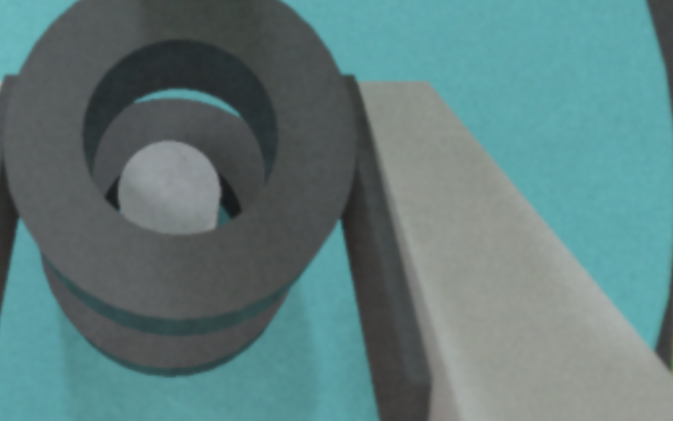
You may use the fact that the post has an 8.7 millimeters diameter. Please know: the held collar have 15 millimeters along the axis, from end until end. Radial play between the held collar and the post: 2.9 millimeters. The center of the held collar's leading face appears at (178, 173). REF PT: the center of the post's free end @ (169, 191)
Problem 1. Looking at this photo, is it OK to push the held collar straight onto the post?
Yes. It's lined up and straight, so slide it straight on.

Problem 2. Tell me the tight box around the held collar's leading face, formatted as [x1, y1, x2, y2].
[25, 26, 332, 336]

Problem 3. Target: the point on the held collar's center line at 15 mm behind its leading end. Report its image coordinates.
(180, 134)

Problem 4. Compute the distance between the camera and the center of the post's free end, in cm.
11.5 cm

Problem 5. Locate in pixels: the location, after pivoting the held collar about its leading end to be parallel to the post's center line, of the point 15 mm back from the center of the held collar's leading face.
(178, 133)

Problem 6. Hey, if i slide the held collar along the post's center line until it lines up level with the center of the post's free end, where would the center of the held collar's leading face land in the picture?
(178, 178)

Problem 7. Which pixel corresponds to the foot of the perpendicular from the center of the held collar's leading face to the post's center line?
(169, 187)

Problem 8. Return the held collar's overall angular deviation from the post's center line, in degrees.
1°
